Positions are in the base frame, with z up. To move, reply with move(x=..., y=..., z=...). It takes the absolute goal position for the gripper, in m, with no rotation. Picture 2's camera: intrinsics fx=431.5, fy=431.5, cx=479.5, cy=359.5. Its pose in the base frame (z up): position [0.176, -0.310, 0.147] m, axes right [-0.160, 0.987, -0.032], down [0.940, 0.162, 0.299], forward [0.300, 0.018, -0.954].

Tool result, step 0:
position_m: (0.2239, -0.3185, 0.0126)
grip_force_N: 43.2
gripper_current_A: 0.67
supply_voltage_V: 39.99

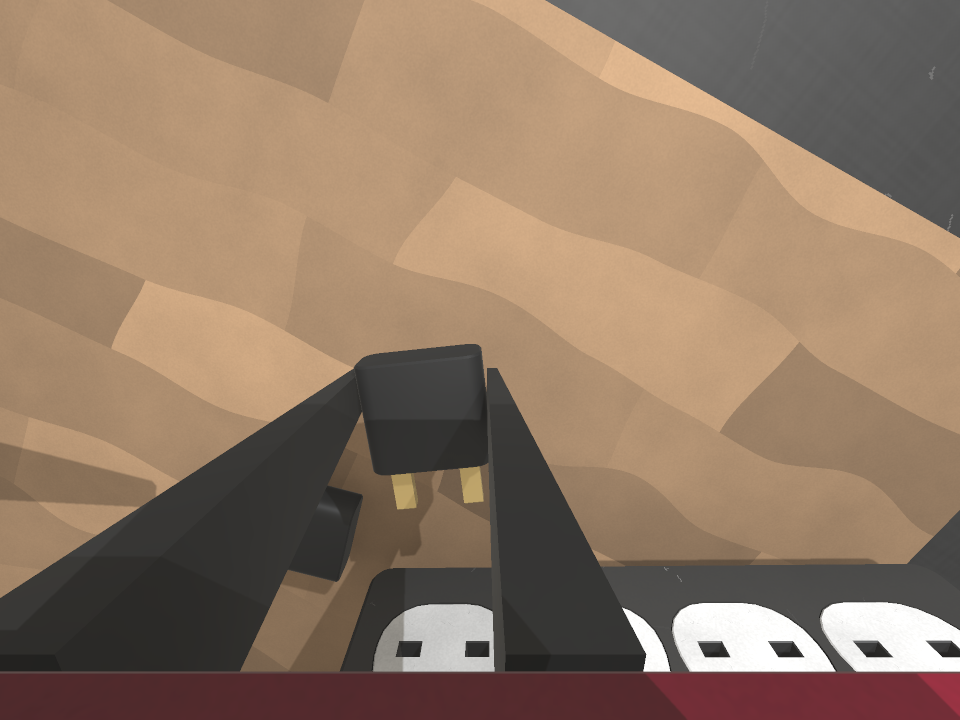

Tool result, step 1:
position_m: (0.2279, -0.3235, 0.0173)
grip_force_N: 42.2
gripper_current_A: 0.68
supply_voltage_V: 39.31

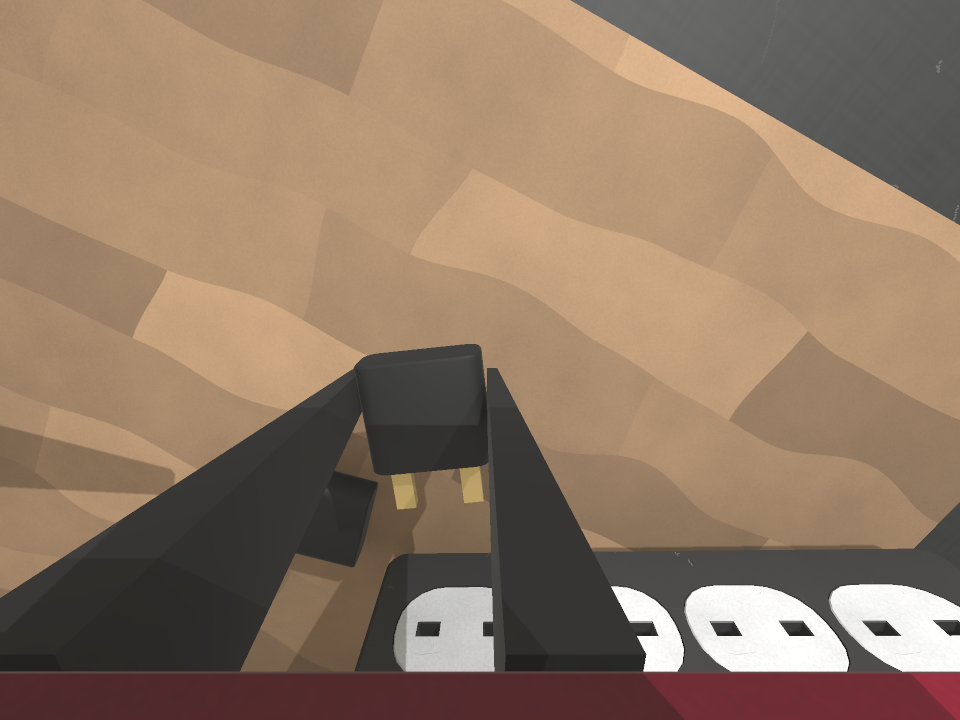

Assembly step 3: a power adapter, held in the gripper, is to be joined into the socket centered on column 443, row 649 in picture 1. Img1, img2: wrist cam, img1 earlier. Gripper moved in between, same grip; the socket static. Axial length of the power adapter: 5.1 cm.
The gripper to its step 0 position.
move(x=0.2239, y=-0.3185, z=0.0126)
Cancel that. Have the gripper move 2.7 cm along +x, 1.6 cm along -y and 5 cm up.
move(x=0.2549, y=-0.3395, z=0.0673)
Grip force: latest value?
42.2 N
